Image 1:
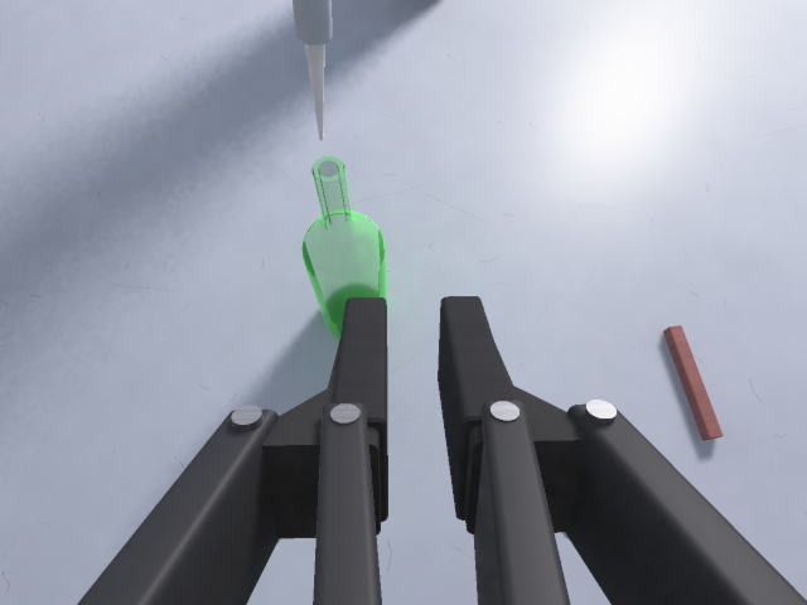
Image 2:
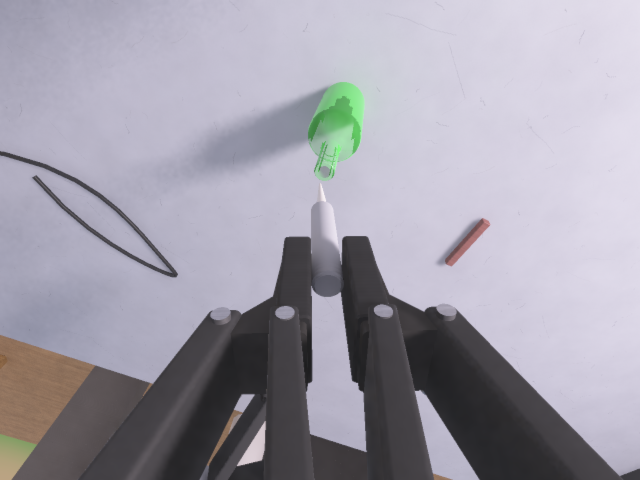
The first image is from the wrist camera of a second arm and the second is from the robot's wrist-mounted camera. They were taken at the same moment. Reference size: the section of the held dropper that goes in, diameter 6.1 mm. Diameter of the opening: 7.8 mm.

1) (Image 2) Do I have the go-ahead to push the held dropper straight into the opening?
No. Swing the held dropper's back end 7° left and 10° away from the camera, pivoting on its leading end. Then slide it straight in.
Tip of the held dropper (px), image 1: [321, 139]
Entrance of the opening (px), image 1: [328, 168]
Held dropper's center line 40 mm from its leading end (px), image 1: [313, 27]
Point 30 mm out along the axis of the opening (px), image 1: [317, 112]
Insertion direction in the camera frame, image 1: [-0.01, 0.39, 0.92]
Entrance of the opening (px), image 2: [324, 172]
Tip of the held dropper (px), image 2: [320, 184]
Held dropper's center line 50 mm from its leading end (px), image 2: [323, 222]
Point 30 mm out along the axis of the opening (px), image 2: [317, 196]
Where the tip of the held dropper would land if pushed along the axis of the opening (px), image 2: [323, 171]
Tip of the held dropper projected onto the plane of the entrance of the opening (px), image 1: [327, 168]

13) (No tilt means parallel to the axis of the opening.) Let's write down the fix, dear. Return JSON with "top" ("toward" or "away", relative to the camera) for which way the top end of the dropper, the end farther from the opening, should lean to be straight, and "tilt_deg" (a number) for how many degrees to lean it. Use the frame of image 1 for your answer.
{"top": "toward", "tilt_deg": 10}

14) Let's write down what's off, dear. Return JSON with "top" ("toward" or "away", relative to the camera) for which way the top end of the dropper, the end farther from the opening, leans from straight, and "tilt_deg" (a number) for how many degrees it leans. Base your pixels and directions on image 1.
{"top": "away", "tilt_deg": 10}
